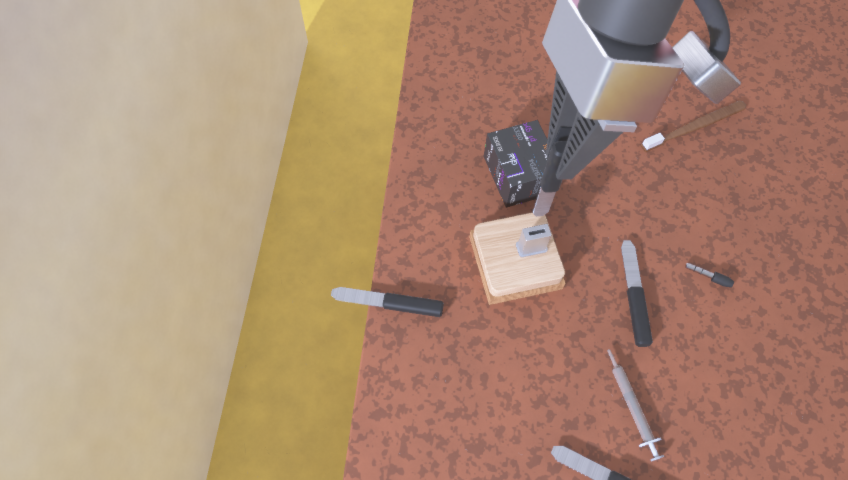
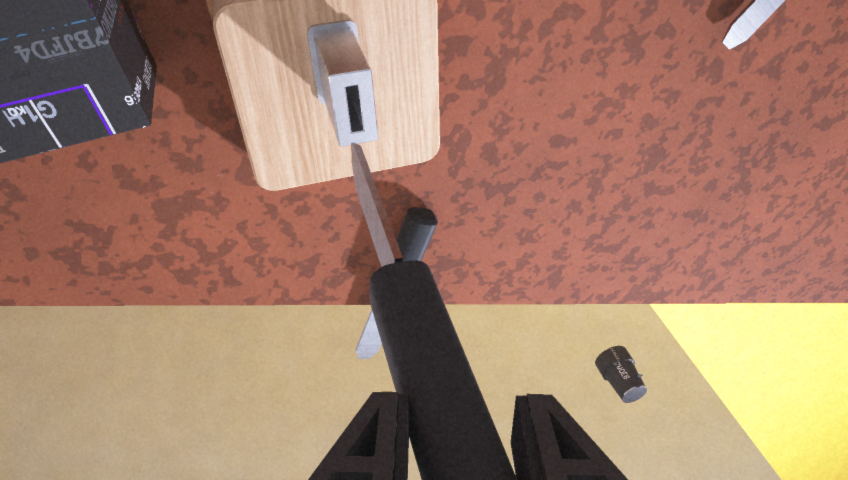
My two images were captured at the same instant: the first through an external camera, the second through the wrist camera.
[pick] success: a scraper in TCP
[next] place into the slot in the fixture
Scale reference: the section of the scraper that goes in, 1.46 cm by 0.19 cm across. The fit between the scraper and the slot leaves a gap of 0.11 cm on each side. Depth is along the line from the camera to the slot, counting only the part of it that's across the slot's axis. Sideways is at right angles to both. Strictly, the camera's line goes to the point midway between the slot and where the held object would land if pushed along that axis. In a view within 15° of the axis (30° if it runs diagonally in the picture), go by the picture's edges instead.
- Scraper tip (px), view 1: (539, 215)
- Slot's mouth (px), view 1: (537, 231)
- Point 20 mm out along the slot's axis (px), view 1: (540, 222)
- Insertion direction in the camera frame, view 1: [-0.01, 0.44, 0.90]
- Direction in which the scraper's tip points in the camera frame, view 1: [-0.01, 0.44, 0.90]
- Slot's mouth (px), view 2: (354, 109)
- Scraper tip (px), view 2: (352, 152)
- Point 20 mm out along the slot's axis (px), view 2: (367, 142)
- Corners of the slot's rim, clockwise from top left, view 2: (345, 87), (358, 85), (363, 130), (351, 133)
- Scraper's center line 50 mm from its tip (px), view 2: (392, 267)
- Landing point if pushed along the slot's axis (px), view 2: (338, 112)
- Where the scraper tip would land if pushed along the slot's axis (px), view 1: (535, 227)

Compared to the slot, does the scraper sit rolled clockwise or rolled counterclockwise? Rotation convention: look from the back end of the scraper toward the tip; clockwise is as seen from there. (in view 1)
Clockwise

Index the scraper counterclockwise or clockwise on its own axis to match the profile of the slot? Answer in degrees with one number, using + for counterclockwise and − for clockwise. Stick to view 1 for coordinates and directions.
+5

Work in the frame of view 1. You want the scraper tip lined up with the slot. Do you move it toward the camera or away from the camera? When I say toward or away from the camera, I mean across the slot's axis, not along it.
Toward

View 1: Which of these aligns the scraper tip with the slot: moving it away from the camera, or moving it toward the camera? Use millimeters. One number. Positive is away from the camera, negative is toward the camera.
-4.3

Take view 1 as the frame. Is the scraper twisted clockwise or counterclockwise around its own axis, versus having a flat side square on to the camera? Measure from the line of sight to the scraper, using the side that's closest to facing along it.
Counterclockwise

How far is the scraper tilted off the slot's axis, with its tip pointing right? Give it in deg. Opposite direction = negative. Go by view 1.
0

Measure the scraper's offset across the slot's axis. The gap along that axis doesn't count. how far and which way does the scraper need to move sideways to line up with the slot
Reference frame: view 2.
5.2 mm right

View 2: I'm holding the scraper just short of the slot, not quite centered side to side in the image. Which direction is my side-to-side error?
Leftward.
